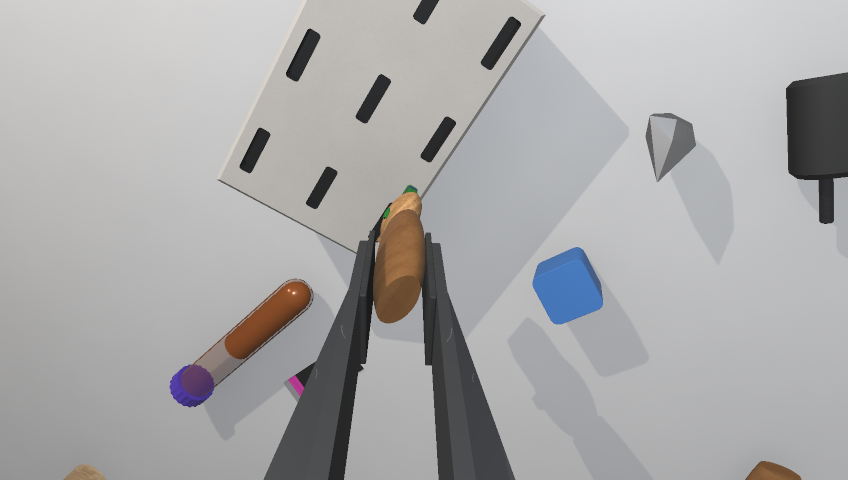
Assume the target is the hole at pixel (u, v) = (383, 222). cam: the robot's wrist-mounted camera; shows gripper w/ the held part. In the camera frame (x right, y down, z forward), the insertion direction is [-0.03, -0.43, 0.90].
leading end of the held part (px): (401, 201)
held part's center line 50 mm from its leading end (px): (399, 263)
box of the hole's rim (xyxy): [368, 202, 399, 242]
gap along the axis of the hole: 10 mm
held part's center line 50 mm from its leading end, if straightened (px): (399, 263)
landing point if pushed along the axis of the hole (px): (401, 192)

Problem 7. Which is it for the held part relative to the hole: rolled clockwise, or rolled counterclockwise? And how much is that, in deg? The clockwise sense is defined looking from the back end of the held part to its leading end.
0°

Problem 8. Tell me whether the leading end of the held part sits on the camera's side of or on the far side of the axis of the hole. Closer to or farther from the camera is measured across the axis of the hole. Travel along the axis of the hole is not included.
camera's side

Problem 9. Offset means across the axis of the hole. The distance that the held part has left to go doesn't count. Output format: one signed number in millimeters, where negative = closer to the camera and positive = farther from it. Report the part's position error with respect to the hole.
-14

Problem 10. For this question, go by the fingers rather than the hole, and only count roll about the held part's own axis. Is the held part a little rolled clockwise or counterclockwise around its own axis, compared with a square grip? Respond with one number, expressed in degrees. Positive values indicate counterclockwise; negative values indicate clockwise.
-29

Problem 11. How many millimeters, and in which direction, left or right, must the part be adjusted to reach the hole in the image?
6 mm, left

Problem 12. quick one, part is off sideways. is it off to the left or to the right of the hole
to the right
